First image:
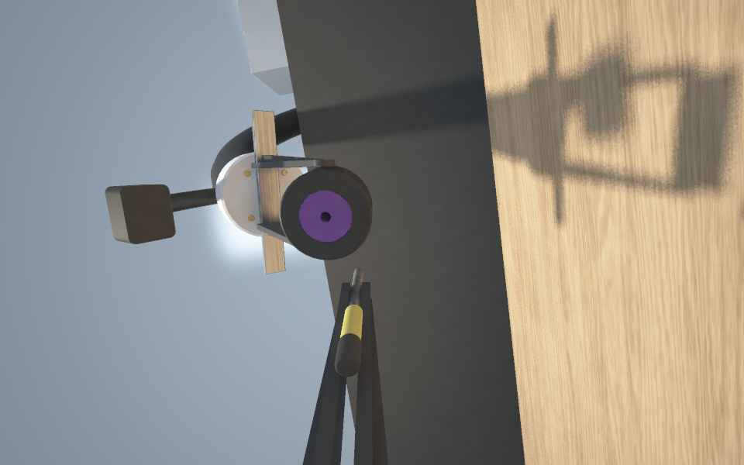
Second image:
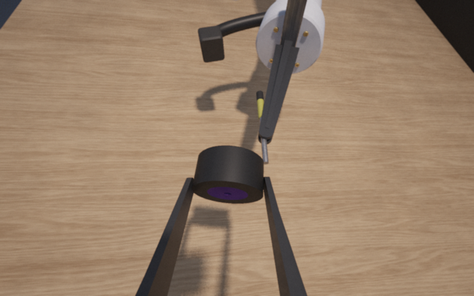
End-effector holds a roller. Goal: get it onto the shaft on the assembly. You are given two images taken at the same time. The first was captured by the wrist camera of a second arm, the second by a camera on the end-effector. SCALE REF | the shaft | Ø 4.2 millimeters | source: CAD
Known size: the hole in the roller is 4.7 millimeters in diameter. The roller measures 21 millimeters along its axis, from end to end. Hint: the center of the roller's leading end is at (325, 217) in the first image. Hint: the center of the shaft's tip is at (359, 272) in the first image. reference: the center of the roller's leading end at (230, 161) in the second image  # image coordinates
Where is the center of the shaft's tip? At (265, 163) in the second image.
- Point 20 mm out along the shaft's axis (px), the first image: (360, 259)
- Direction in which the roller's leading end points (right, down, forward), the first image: [-0.01, 0.28, -0.96]
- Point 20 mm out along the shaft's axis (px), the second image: (268, 190)
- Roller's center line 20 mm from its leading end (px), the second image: (227, 192)
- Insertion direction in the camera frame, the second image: [-0.01, -0.86, 0.51]
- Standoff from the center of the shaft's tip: 0.0056 m
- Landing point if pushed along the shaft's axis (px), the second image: (231, 153)
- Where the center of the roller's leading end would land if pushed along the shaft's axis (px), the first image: (323, 219)

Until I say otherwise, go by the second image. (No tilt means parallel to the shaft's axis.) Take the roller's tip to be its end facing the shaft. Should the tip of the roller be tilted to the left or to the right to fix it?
The tip should be tilted to the left.

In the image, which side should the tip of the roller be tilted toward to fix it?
Left

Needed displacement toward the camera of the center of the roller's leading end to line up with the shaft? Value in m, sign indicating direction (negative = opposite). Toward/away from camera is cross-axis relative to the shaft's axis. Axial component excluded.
-0.0157

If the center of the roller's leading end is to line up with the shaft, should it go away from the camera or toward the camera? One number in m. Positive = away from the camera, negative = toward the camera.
+0.0157
